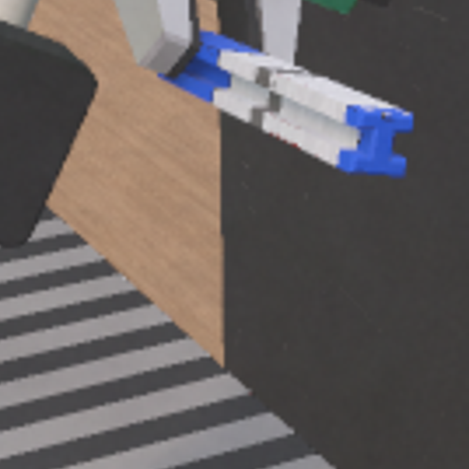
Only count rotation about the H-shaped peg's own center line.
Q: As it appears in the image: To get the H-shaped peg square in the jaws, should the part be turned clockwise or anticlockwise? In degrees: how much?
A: 14 degrees clockwise
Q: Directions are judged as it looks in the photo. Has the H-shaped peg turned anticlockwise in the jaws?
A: yes
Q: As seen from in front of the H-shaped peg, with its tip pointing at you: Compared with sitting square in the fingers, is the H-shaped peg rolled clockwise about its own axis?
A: no
